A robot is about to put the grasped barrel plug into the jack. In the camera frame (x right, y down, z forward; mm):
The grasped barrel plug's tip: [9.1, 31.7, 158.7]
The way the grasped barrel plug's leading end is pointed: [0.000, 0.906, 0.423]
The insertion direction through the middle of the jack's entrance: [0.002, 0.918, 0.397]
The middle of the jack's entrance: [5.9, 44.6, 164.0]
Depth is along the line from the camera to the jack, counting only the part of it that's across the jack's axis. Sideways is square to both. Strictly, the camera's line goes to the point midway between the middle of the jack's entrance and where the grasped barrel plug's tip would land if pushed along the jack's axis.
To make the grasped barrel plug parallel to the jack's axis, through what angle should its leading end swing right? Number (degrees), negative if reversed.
0
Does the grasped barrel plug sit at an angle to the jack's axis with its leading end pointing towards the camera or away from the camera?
away
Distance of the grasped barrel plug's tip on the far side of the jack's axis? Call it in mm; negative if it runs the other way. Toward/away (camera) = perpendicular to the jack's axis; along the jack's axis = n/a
0
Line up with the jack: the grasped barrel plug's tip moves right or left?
left
